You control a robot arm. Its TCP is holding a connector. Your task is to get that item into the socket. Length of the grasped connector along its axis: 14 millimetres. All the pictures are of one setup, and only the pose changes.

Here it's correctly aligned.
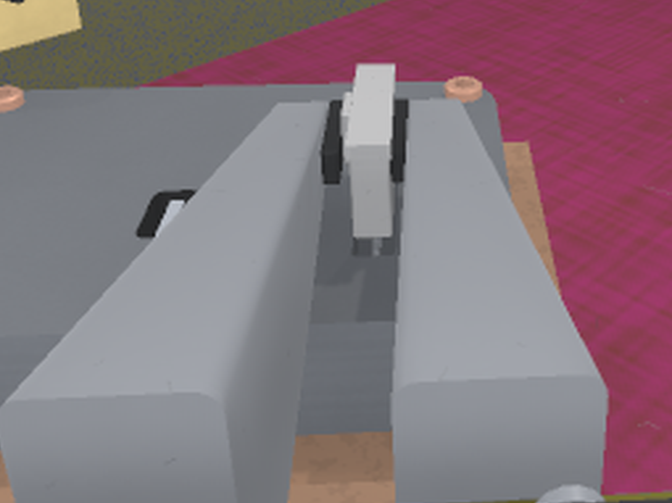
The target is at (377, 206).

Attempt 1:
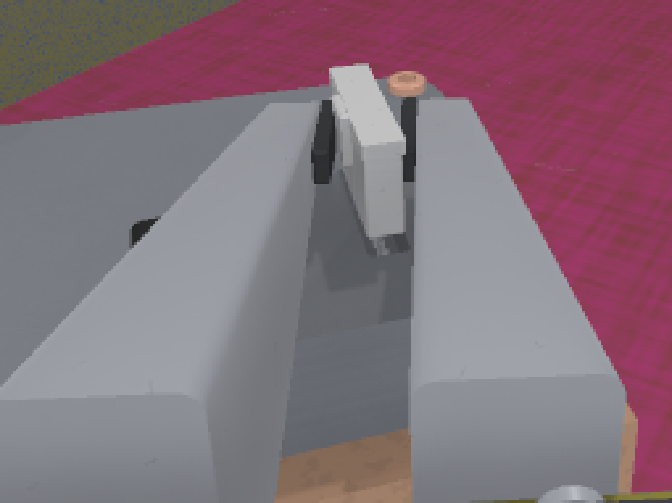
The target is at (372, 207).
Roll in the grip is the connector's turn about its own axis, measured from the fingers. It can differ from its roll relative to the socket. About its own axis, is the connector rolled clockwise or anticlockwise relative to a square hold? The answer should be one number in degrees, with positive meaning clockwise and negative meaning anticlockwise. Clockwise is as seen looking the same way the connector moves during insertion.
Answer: -14

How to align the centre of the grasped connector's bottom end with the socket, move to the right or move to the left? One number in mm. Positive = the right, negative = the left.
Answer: 0.3

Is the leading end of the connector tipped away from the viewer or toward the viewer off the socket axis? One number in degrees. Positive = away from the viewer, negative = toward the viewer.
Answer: 0

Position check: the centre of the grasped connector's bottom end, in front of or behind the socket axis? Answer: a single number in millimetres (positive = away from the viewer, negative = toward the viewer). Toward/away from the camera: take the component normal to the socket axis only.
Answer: 0.1

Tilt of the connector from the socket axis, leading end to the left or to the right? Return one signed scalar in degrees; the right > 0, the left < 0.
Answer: 0

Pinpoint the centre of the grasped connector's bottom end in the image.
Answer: (369, 192)

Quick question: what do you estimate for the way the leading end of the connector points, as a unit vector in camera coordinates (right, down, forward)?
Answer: [-0.01, 0.91, 0.41]

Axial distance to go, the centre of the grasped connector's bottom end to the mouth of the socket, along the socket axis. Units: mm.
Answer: 2.3 mm

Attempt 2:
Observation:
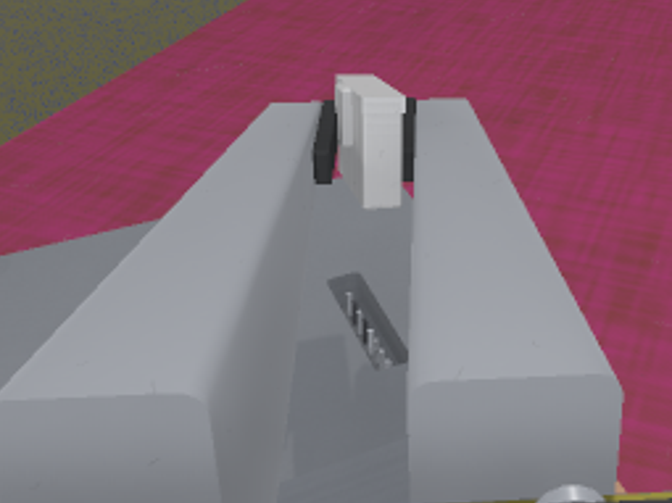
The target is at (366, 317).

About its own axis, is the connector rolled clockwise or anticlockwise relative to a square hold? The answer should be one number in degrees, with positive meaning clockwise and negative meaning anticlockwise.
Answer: -13

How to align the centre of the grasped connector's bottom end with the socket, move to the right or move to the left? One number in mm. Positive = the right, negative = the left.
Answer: -1.1

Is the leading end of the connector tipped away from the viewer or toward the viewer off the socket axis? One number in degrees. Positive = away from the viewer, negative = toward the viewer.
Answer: -18

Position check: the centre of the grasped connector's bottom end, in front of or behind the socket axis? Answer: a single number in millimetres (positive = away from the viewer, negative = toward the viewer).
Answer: -5.3

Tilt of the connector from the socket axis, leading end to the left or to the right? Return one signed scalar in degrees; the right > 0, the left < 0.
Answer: -3

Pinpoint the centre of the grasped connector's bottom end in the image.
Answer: (367, 188)

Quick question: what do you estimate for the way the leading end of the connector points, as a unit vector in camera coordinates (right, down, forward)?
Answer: [-0.02, 0.99, 0.10]

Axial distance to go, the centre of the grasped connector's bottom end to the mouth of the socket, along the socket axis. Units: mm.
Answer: 26.0 mm

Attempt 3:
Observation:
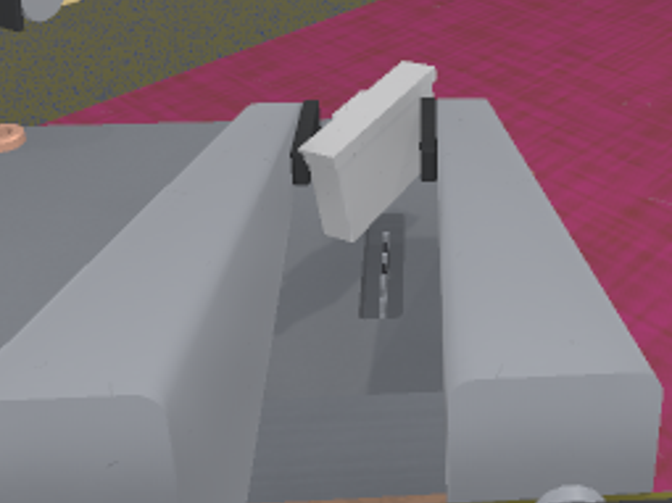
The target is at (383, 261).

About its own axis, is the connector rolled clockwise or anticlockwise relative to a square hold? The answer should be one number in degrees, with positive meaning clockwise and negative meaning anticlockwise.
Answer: 32

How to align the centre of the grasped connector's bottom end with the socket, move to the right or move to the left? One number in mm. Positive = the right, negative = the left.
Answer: -0.8

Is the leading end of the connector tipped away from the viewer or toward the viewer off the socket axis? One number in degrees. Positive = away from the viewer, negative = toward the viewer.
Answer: 2

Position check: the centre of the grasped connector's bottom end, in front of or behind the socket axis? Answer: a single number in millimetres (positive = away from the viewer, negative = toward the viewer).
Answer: 5.0

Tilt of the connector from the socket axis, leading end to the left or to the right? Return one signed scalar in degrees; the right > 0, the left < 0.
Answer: 6

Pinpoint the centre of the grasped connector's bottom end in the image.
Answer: (386, 191)

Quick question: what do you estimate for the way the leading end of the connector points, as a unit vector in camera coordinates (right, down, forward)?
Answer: [0.09, 0.88, 0.47]

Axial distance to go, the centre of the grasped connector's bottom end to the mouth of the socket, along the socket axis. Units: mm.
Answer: 8.4 mm

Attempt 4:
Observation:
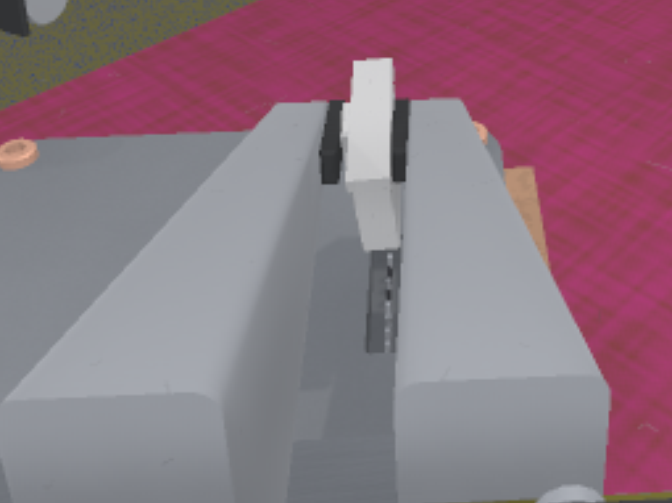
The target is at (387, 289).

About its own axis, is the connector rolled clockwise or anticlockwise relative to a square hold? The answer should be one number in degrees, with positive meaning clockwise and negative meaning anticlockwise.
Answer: 0

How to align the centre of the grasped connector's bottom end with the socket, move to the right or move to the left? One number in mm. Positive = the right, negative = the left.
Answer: -0.5

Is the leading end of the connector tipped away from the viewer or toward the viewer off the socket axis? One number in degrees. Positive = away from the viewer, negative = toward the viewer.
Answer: 6

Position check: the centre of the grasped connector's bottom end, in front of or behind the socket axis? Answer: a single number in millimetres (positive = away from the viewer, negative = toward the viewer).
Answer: 5.2

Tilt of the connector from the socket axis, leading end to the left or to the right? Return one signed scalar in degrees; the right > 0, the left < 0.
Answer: 4

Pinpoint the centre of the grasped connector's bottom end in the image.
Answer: (383, 189)

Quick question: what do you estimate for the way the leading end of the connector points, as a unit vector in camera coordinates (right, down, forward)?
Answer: [0.05, 0.78, 0.62]

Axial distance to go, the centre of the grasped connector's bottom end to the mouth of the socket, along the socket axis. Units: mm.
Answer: 14.5 mm

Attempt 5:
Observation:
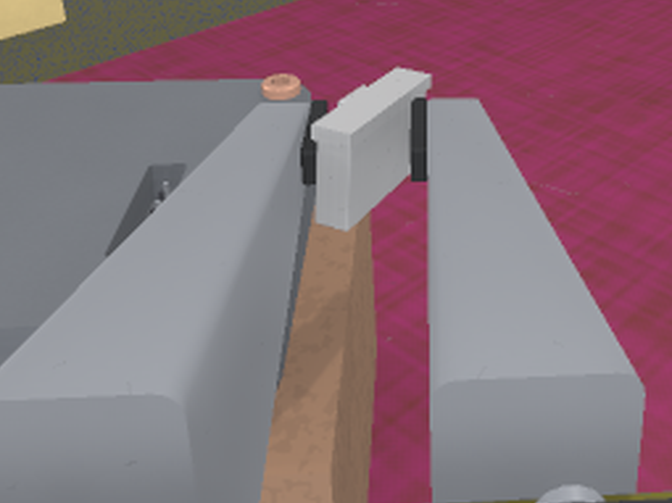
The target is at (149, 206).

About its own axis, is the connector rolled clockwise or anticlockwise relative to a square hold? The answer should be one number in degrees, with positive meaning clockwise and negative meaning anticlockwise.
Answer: 24

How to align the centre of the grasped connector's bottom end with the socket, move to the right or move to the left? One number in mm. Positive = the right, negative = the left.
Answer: -30.0

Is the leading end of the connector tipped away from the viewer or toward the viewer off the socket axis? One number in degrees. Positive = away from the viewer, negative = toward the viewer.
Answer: -3

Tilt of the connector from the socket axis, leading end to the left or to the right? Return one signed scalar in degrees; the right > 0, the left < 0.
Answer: -6

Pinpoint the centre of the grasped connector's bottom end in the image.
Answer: (371, 192)

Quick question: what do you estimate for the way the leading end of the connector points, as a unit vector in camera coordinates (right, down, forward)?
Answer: [-0.09, 0.94, 0.34]

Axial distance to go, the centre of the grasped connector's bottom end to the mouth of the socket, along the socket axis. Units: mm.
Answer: 2.7 mm

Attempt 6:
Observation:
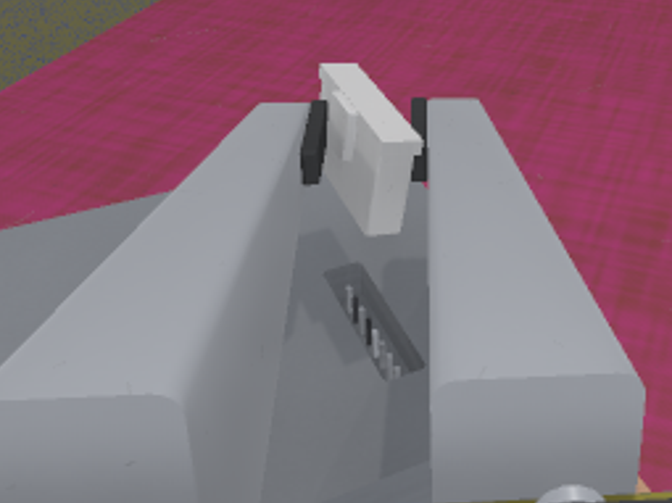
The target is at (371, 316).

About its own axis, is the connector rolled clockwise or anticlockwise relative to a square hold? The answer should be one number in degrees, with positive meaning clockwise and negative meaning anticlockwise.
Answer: -24

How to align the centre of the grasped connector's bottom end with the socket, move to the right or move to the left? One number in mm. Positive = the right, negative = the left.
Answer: 1.7

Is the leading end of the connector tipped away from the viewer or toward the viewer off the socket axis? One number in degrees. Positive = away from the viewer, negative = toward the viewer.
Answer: -4

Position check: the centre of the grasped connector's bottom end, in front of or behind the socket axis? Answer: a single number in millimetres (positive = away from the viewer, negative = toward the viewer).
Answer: 13.4

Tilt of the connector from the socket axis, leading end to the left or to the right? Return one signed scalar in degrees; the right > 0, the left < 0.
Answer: -11

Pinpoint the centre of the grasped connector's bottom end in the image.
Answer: (353, 191)

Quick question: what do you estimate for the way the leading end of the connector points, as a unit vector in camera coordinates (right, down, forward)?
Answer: [-0.20, 0.92, 0.35]

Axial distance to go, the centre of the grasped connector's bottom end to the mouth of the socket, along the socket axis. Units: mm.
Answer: 11.0 mm

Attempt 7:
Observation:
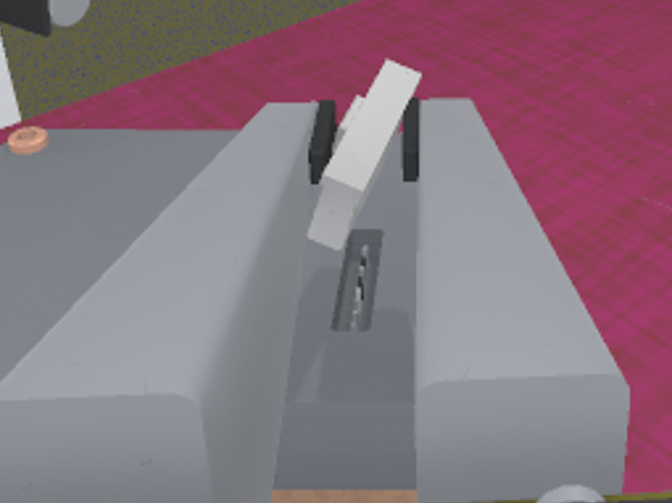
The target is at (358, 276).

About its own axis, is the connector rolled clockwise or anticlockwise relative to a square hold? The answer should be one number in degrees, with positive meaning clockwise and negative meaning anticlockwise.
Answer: 18

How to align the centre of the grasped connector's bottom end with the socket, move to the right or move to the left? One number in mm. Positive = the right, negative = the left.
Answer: 0.1

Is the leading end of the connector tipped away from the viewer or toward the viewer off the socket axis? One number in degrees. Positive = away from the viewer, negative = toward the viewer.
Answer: 16

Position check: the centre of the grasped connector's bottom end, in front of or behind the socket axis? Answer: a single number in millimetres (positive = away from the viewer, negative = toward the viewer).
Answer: -2.5

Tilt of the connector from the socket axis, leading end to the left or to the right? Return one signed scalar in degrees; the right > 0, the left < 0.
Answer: -14

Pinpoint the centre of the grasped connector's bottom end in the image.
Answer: (353, 186)

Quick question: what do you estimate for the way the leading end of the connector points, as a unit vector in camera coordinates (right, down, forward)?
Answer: [-0.32, 0.71, 0.63]

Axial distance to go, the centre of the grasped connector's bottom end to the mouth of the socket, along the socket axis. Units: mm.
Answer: 18.7 mm
